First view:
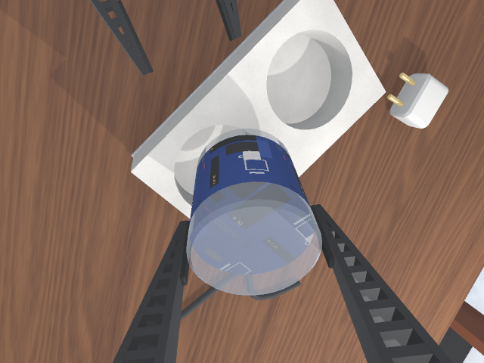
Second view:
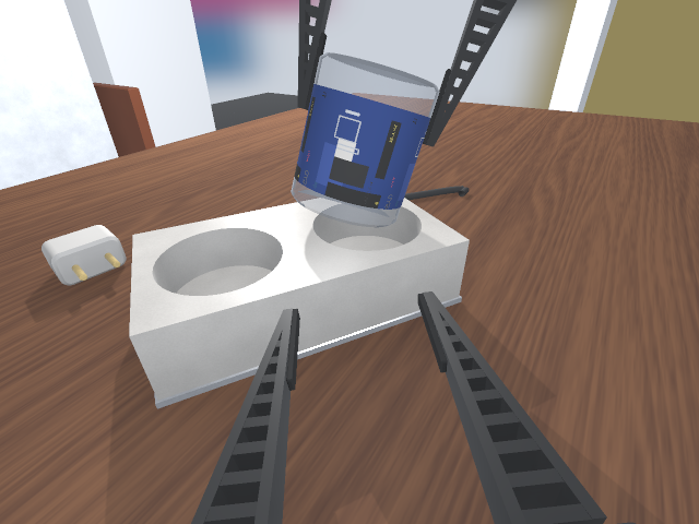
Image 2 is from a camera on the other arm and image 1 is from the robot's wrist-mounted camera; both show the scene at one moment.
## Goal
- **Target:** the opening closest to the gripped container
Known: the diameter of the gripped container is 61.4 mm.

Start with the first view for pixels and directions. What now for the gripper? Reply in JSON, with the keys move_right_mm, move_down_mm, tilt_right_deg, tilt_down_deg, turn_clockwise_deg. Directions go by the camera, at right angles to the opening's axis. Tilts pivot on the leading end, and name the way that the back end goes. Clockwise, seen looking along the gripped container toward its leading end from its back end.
{"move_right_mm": -13.2, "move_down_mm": 2.2, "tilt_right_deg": 13, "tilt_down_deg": -13, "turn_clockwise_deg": 0}
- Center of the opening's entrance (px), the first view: [221, 171]
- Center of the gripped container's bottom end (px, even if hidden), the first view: [244, 170]
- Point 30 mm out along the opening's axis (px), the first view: [233, 187]
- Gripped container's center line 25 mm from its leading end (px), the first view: [247, 193]
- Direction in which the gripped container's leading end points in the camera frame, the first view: [-0.05, -0.56, 0.83]
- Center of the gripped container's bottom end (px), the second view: [343, 207]
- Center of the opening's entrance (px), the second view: [366, 222]
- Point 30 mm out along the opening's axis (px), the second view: [367, 172]
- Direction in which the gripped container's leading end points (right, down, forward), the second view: [-0.26, 0.89, 0.38]
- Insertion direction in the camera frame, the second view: [0.02, 0.84, 0.54]
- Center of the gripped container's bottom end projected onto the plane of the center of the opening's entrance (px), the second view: [343, 221]
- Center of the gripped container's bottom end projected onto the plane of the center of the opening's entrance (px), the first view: [240, 166]
